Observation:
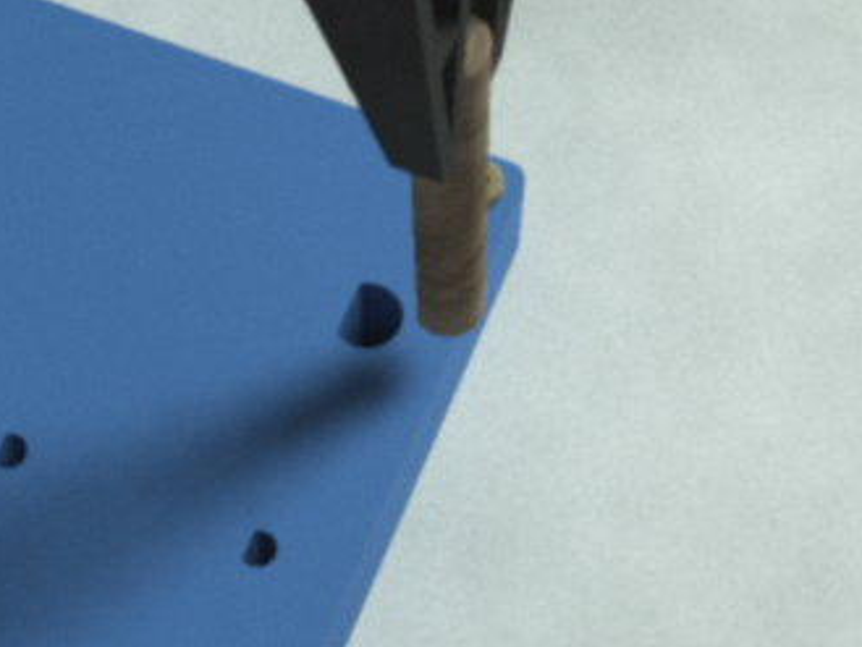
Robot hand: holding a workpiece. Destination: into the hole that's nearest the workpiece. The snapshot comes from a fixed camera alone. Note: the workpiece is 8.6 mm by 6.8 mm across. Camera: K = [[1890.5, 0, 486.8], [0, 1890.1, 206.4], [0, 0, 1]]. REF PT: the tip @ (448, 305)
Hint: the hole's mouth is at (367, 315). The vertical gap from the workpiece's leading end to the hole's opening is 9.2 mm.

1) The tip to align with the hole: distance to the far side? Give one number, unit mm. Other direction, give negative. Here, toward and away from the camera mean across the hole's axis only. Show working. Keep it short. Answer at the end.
Tip at (448, 305), hole at (367, 315)
Gap along the axis ≈ 9.2 mm
Pushed straight in, it lands at (447, 338)
Its miss has a component of 24.7 px to the near side
Scale that way ≈ 7.46 px/mm
Offset = 24.7 / 7.46 = 3.3 mm
Final answer: +3.3
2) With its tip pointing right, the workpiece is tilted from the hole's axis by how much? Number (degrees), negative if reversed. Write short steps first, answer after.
Tip at (448, 305)
20 mm back along its center line: (447, 224)
If it were straight, that would be at (450, 223)
The difference has a component of 3.5 px left
At about 9.31 px/mm, that's 3.5 / 9.31 = 0.4 mm
Its tail end leans asin(0.4 / 20) = 1° that way, so its tip points right
Final answer: +1
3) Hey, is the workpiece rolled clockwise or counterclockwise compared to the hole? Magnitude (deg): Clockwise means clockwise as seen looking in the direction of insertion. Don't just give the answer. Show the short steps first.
Across its tip, its midline runs from (424, 297) to (471, 313)
Matched to the hole, that would run from (424, 297) to (471, 313)
So it's rolled about 0°
Final answer: 0°
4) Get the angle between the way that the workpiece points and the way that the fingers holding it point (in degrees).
1°
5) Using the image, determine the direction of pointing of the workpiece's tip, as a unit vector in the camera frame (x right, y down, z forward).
[-0.01, 0.48, 0.88]
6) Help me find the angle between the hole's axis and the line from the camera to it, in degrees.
26°
